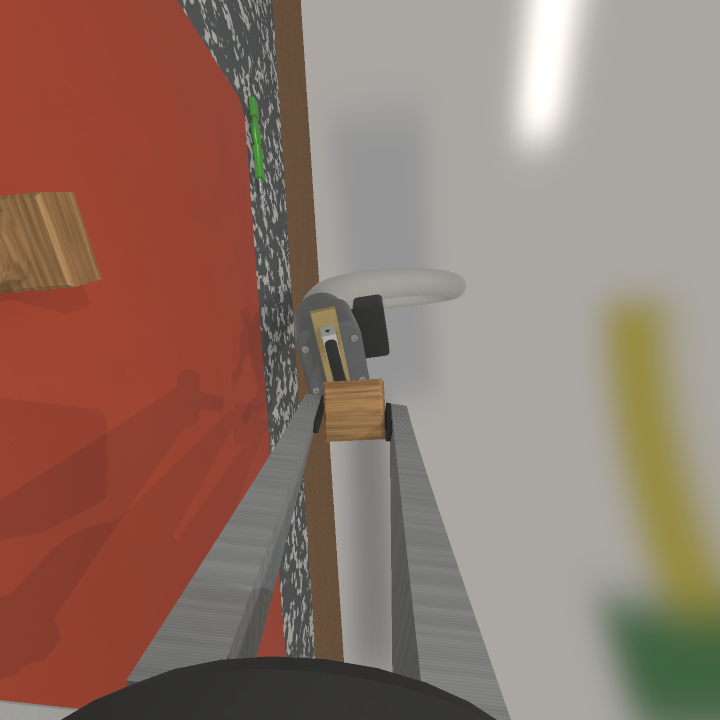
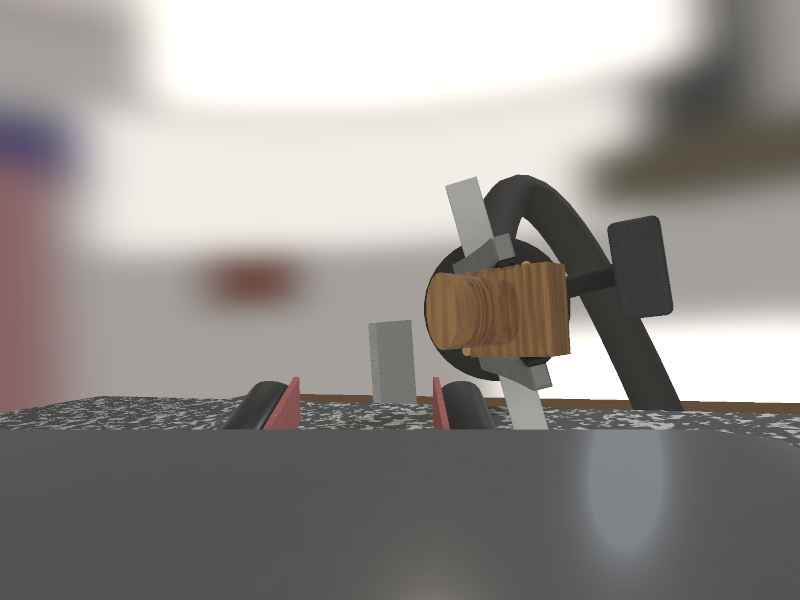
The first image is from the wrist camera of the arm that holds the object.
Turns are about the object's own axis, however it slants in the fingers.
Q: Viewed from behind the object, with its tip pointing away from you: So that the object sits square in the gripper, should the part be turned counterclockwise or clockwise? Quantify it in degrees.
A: clockwise, 9.3 degrees
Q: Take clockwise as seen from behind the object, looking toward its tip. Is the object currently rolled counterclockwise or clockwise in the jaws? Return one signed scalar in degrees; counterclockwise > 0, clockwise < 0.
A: 9.3
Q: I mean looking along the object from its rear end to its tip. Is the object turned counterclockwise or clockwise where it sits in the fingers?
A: counterclockwise
